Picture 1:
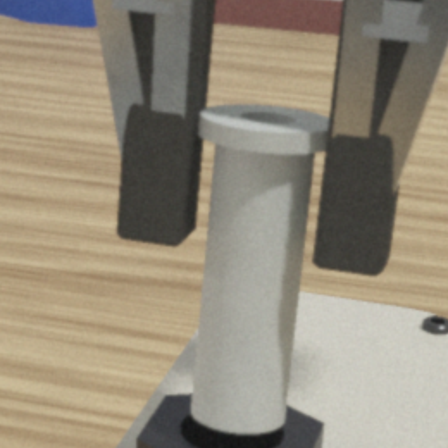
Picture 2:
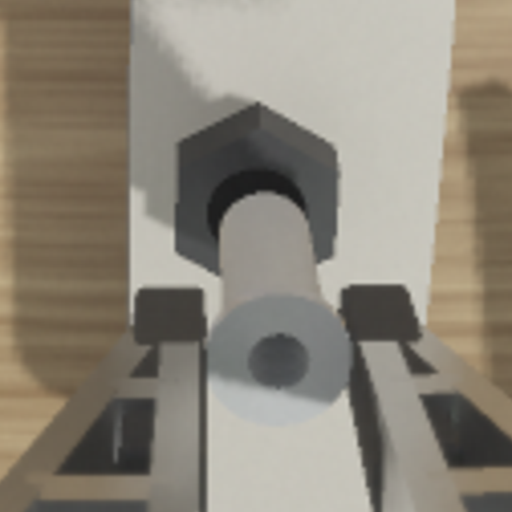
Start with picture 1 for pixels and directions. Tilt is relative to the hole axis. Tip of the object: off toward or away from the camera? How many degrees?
Toward, 6°
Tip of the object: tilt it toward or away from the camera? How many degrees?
Away, 6°
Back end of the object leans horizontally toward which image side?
Right
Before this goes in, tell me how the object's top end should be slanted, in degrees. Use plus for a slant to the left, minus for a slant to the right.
+2°
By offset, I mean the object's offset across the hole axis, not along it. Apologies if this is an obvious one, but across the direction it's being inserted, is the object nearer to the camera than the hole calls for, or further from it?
nearer
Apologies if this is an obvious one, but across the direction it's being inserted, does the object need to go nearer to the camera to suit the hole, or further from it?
further
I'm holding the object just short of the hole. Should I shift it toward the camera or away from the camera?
I should shift it away from the camera.
